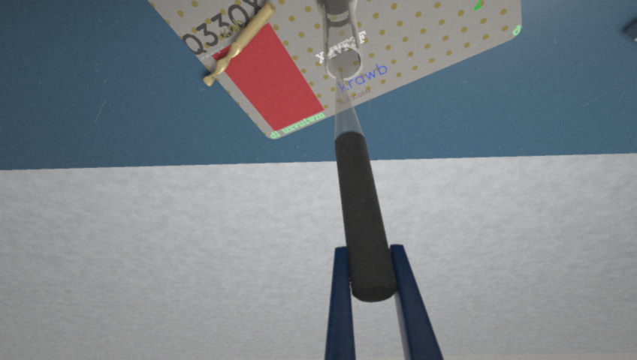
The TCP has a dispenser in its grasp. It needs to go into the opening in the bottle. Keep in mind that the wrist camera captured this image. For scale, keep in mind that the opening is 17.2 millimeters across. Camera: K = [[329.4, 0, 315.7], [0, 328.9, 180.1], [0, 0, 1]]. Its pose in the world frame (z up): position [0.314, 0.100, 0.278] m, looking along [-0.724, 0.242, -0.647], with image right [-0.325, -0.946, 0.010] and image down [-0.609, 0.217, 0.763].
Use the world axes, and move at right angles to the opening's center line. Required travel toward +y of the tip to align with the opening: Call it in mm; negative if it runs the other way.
-3.1
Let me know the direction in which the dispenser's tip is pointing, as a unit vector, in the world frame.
[-0.03, 0.04, -1.00]
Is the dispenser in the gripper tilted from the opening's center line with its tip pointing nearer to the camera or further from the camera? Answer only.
further
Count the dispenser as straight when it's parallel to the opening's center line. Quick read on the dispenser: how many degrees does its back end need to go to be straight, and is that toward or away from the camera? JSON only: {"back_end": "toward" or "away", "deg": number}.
{"back_end": "away", "deg": 2}
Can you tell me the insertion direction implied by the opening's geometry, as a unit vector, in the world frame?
[0.00, 0.00, -1.00]
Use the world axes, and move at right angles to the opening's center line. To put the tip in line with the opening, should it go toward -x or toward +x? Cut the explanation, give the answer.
-x
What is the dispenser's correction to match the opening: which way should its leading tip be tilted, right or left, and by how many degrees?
Right, 2 degrees
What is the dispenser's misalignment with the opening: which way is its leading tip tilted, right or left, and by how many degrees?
Left, 2 degrees
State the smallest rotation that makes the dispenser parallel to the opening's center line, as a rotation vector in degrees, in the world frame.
[-2, -2, 0]
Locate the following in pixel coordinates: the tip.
(338, 72)
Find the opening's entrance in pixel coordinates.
(343, 63)
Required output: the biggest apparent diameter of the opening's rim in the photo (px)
34 px
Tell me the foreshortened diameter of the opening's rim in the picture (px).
30 px
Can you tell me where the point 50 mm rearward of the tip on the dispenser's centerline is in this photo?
(349, 138)
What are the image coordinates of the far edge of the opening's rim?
(345, 78)
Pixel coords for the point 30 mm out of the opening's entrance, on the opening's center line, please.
(348, 98)
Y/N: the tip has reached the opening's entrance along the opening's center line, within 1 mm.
no
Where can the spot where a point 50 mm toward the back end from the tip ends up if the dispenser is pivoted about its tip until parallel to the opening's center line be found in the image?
(345, 141)
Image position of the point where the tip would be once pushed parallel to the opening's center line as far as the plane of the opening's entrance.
(337, 63)
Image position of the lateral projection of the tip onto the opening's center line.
(345, 72)
